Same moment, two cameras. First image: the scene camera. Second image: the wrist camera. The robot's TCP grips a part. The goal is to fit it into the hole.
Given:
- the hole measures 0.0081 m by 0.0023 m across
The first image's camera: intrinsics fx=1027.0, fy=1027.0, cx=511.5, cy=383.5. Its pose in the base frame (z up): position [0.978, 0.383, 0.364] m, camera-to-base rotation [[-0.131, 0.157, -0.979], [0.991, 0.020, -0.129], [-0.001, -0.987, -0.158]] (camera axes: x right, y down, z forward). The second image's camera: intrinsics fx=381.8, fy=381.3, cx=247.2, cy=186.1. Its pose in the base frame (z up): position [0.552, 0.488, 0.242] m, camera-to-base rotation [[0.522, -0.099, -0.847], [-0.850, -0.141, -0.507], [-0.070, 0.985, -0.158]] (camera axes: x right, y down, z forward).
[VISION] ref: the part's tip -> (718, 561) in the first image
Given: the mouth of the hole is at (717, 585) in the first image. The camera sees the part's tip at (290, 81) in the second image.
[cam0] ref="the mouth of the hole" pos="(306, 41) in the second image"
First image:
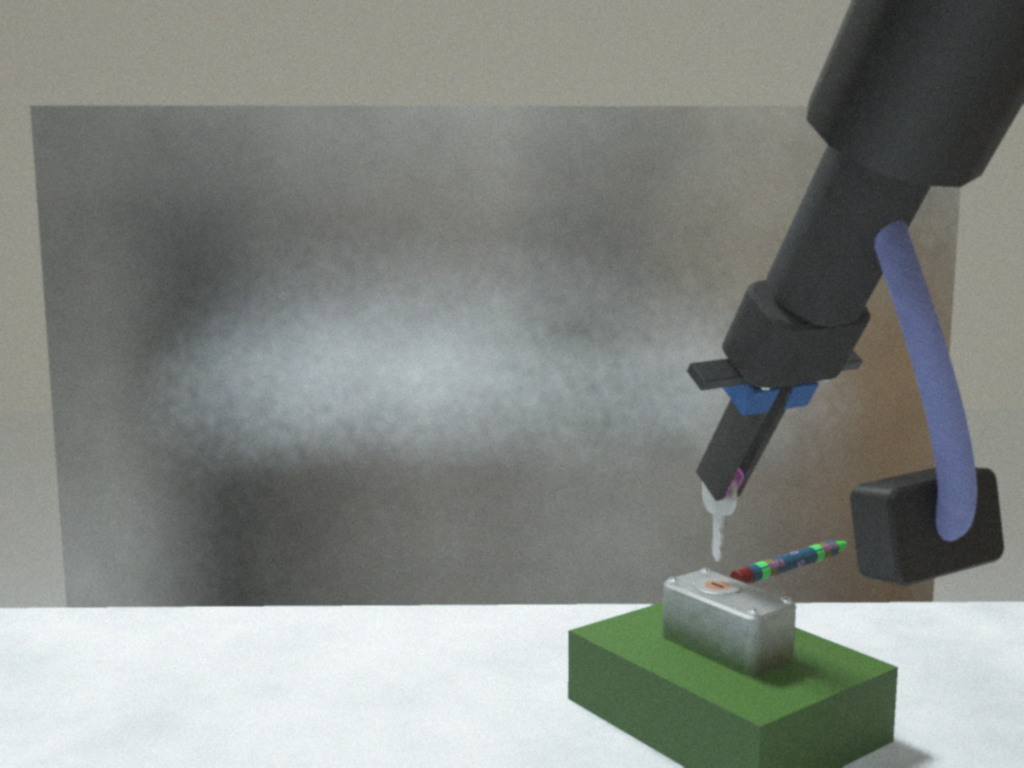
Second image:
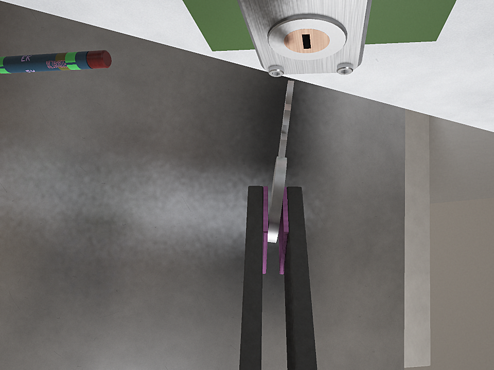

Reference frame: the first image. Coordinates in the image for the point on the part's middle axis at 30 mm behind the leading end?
(719, 502)
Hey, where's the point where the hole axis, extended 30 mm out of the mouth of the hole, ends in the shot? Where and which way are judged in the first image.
(719, 528)
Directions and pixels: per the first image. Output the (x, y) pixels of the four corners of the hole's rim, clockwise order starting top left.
(710, 583), (713, 582), (725, 587), (722, 588)
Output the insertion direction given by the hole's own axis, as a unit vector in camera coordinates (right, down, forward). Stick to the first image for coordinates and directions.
[0.00, 0.99, 0.16]
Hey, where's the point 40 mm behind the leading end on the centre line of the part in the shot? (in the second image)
(274, 210)
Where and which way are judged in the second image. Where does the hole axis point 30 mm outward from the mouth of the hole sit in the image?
(301, 138)
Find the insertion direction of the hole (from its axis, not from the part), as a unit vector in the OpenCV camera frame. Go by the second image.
[0.07, -0.99, 0.16]
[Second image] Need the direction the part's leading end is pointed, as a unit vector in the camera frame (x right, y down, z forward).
[0.13, -0.99, 0.04]
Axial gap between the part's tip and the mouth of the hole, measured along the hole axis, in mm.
11 mm
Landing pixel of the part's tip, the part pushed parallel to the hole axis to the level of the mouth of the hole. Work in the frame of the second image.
(292, 49)
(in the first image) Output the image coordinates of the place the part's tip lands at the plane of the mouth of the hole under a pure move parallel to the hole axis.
(717, 581)
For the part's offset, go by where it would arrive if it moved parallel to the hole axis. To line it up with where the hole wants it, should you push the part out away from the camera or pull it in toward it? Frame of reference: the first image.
Pull in
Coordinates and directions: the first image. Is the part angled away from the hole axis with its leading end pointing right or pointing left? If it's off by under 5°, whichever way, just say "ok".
ok
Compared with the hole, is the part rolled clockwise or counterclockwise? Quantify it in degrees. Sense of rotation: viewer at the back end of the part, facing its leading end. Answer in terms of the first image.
Clockwise, 10.4°
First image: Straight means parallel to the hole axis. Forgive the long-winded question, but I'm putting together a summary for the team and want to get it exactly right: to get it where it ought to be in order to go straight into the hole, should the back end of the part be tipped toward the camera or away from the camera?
Toward
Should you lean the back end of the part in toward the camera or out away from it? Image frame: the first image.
toward
